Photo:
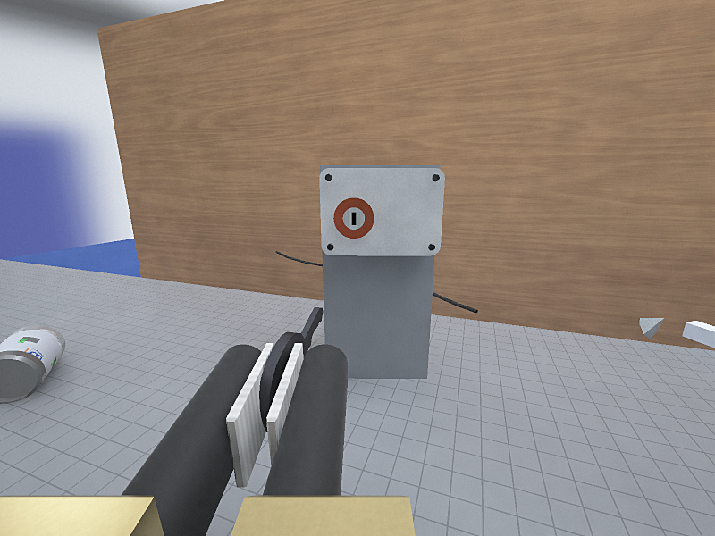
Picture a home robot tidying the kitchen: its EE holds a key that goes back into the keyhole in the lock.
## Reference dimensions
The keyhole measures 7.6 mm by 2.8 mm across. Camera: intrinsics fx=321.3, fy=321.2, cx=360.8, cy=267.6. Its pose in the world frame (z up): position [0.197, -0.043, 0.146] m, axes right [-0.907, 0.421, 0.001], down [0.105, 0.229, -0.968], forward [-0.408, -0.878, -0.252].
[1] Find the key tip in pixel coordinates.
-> (320, 309)

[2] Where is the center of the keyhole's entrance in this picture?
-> (353, 218)

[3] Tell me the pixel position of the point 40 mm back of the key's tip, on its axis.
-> (277, 398)

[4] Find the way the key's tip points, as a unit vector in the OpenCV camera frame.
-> [0.19, -0.52, 0.83]

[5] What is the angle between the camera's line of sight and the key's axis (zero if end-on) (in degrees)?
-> 43 degrees

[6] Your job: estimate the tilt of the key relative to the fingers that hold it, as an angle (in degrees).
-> 18 degrees

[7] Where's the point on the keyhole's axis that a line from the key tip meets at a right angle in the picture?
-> (349, 240)

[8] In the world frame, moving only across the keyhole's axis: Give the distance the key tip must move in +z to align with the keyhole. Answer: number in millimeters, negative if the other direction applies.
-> 27.2

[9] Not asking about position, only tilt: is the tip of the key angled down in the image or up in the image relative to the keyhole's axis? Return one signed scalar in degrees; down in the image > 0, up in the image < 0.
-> -17

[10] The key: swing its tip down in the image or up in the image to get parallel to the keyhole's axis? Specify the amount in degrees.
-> down, 17 degrees

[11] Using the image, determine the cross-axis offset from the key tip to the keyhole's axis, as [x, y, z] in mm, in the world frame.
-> [-10.3, 4.8, 27.2]

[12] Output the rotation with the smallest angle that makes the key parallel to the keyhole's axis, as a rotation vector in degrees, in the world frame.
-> [16, -7, 11]

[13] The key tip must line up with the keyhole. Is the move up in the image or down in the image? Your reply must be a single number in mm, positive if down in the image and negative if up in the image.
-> -27.2

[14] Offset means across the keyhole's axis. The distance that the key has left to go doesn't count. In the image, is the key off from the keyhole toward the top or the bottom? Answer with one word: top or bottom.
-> bottom

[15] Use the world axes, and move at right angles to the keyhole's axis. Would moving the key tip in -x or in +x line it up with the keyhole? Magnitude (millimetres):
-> -x, 10.3 mm

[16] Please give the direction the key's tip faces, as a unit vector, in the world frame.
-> [-0.57, -0.77, 0.29]

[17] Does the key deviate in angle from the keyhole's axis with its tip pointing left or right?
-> right

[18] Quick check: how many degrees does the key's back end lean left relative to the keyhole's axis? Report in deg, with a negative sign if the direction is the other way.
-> 11
